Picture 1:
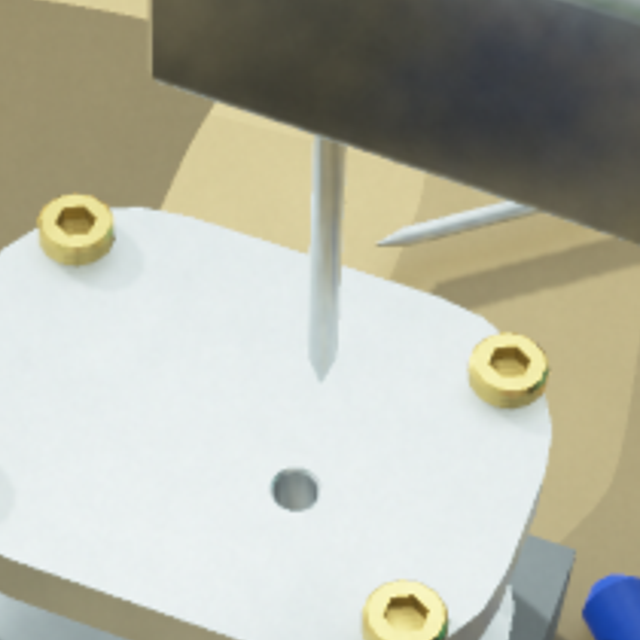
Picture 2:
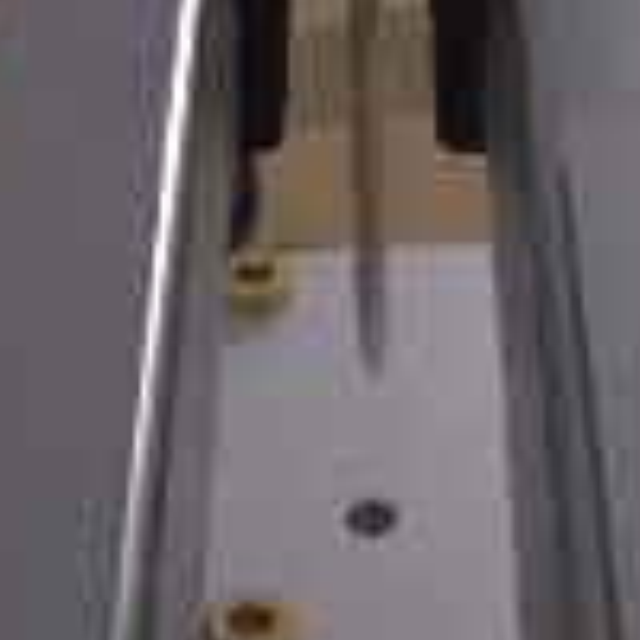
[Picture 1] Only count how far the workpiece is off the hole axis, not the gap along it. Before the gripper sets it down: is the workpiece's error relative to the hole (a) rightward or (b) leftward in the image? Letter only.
a

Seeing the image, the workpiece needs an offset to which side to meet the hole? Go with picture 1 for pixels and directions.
The left

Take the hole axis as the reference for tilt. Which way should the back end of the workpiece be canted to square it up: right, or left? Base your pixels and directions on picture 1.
It should be canted right.

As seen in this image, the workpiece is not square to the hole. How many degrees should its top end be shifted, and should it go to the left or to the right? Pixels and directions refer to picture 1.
2 degrees, to the right

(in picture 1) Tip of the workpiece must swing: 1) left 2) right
1
